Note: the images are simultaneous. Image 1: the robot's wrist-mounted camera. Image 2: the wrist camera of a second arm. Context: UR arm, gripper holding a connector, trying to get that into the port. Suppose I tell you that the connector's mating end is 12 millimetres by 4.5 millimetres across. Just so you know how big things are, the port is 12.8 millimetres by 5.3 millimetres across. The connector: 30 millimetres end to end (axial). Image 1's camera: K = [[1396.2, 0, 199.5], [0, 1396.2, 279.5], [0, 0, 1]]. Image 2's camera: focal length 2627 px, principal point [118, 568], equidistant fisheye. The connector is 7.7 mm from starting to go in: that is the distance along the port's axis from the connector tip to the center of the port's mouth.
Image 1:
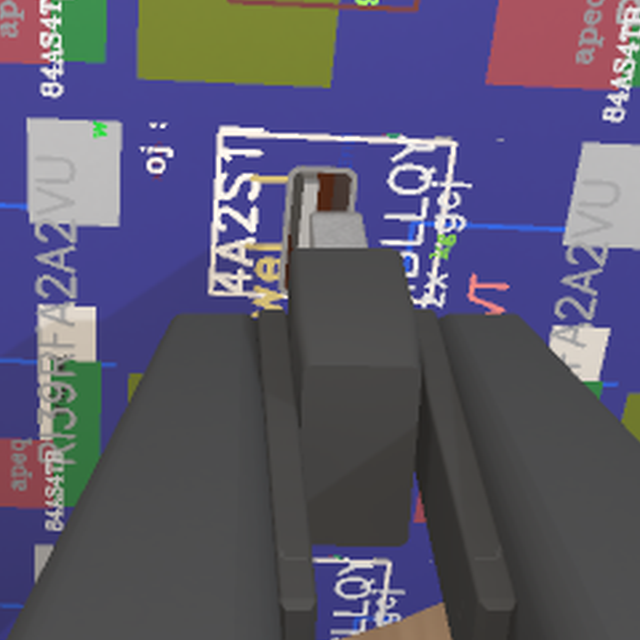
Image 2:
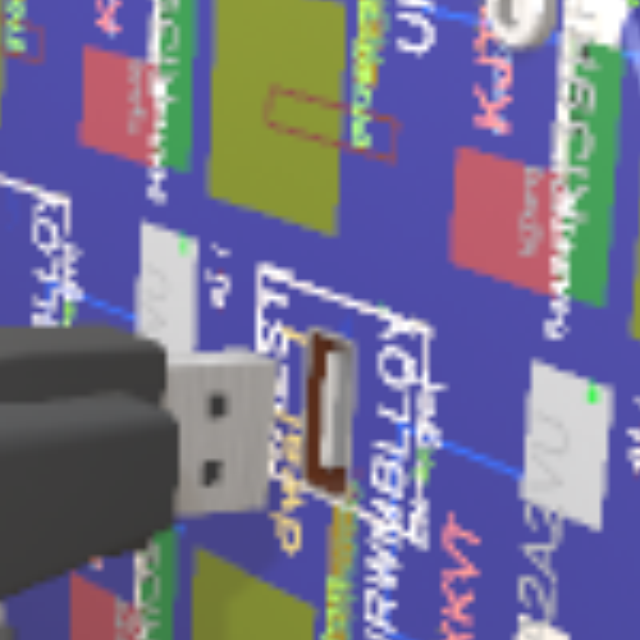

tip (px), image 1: [332, 273]
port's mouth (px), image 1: [317, 233]
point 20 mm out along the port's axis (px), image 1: [334, 352]
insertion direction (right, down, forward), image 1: [0.00, -0.51, 0.86]
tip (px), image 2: [257, 428]
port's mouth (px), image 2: [327, 415]
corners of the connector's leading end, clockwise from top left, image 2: [247, 348], [281, 359], [267, 509], [234, 495]
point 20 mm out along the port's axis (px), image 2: [123, 452]
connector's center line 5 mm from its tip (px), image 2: [205, 432]
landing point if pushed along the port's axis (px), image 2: [334, 414]
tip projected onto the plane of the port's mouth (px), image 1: [326, 231]
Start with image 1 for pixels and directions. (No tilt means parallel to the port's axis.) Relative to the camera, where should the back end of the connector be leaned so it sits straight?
Away from the camera
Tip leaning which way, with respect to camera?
Away from the camera.
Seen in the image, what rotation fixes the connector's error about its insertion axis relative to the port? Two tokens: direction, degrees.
clockwise 2.7
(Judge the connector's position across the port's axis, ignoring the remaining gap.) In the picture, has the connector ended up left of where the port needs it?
No
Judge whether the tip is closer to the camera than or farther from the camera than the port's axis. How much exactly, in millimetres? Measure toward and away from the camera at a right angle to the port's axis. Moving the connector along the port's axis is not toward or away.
closer, 0.1 mm
